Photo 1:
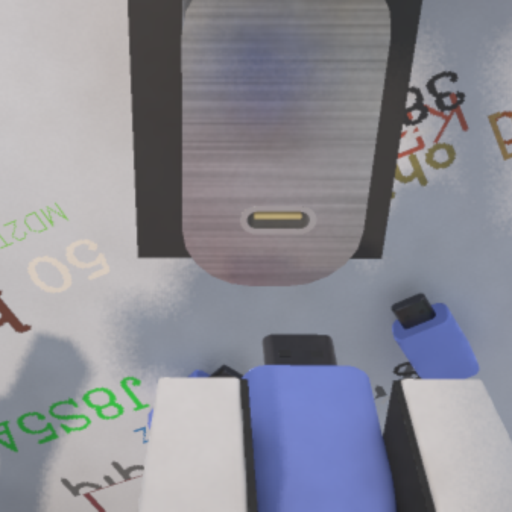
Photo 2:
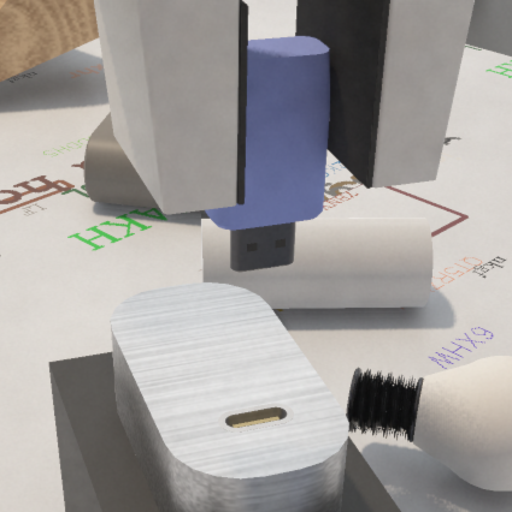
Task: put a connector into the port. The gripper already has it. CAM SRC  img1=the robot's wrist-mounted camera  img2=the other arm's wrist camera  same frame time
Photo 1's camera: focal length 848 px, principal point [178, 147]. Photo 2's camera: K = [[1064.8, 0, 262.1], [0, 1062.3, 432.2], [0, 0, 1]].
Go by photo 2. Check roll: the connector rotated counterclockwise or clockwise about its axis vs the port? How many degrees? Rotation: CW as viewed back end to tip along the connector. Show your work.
Across its tip, its midline runs from [230, 269] to [292, 260]
Matched to the port, that would run from [230, 269] to [292, 260]
So it's rolled about 0°
Answer: 0°
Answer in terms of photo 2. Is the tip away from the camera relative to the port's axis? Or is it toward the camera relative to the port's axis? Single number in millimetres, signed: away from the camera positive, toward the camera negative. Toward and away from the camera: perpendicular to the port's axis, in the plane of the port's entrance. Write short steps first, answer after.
Photo 2: tip at [262, 264], port at [256, 417]
Photo 1: tip at [297, 340], port at [278, 220]
Let g be the gap along the axis, d the offset away from photo 2's camera, and s the offset to the right in photo 2
s ≈ 0.2 mm
In photo 2 it looks 19.0 mm out along the axis: 0.81 g + 0.59 d = 19.0
In photo 1 it looks 14.3 mm out along the axis: 0.61 g - 0.69 d + 0.4 s = 14.3
Solving: g = 23.4 mm, d = 0.1 mm
Answer: 0.1
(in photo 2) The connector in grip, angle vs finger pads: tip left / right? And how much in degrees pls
0°
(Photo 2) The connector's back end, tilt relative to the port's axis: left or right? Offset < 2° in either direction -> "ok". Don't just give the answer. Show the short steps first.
Tip at [262, 264]
20 mm back along its center line: [267, 107]
If it were straight, that would be at [266, 107]
The difference has a component of 0.3 px right
At about 8.85 px/mm, that's 0.3 / 8.85 = 0.0 mm
Its back end leans asin(0.0 / 20) = 0° that way
Answer: ok
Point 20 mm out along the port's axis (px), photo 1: [292, 319]
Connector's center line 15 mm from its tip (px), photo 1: [312, 446]
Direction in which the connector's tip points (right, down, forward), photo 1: [0.01, -0.54, 0.84]
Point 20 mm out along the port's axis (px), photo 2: [259, 289]
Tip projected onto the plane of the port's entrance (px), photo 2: [257, 417]
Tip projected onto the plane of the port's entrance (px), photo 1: [279, 219]
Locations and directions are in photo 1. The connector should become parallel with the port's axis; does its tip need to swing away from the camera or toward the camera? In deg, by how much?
0°
